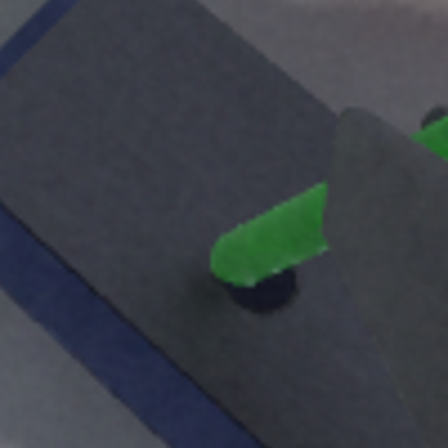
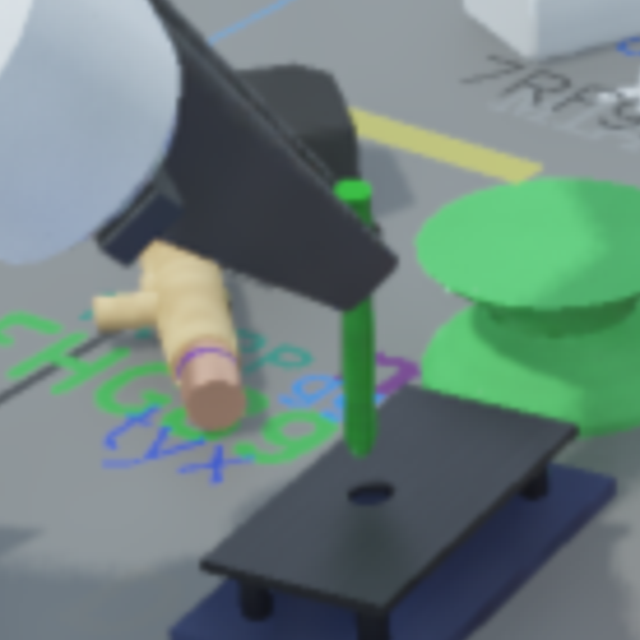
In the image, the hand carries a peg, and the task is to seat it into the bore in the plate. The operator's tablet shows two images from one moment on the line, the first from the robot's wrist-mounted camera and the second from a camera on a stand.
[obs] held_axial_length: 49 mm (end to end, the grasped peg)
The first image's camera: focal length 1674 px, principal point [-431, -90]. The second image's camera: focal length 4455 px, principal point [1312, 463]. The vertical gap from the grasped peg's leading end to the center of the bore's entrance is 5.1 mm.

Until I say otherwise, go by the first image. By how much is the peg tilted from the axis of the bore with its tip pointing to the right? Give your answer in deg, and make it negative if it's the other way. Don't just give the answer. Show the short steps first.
Tip at [226, 264]
30 mm back along its center line: [366, 196]
If it were straight, that would be at [304, 196]
The difference has a component of 63.7 px to the right
At about 12.76 px/mm, that's 63.7 / 12.76 = 5.0 mm
Its back end leans asin(5.0 / 30) = 10° that way, so its tip points to the left
So: -10
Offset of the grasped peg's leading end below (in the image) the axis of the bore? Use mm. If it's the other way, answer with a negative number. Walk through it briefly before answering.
Tip at [226, 264], bore at [261, 275]
Gap along the axis ≈ 5.1 mm
Pushed straight in, it lands at [215, 274]
Its miss has a component of 2.7 px toward the top of the picture
Scale that way ≈ 10.05 px/mm
Offset = 2.7 / 10.05 = 0.3 mm
So: -0.3
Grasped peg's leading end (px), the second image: [360, 450]
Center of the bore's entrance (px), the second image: [369, 492]
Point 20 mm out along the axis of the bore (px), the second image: [360, 378]
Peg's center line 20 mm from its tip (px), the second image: [358, 347]
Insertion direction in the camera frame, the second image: [-0.04, 0.86, 0.50]
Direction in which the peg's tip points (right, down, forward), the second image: [-0.11, 0.77, 0.63]
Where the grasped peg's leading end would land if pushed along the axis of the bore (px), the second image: [362, 478]
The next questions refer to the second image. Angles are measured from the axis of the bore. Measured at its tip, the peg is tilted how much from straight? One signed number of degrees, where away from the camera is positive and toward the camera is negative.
+9°
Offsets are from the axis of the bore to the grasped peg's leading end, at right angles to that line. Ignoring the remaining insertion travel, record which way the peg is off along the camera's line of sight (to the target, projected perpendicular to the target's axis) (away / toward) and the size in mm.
Away, 4.4 mm
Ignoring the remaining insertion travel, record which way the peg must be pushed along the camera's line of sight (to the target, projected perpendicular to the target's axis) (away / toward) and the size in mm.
Toward, 4.4 mm
